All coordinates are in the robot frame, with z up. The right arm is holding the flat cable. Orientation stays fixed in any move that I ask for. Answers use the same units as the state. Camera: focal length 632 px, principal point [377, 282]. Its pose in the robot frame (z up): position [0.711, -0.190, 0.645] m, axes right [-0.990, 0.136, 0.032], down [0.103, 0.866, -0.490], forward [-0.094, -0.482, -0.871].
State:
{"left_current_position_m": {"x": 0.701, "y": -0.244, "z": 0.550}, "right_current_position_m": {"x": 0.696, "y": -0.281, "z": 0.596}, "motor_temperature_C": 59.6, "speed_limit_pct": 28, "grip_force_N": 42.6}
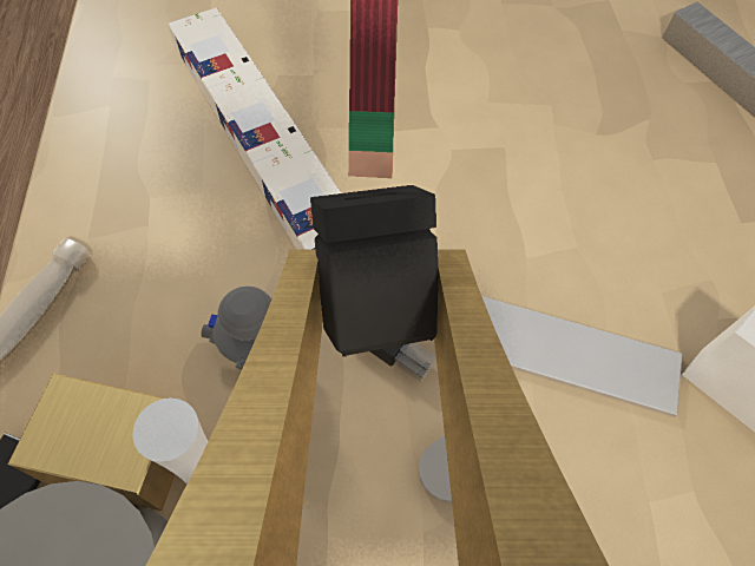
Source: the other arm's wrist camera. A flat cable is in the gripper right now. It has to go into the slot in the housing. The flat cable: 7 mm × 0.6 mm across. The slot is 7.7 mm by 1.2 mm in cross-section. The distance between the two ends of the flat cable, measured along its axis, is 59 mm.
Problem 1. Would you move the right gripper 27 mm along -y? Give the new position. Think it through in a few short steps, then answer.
Now at {"x": 0.696, "y": -0.281, "z": 0.596}
Move by {"x": 0.000, "y": -0.027, "z": 0.000}
x: 0.696 + 0.000 = 0.696
y: -0.281 - 0.027 = -0.308
z: 0.596 + 0.000 = 0.596
Answer: {"x": 0.696, "y": -0.308, "z": 0.596}
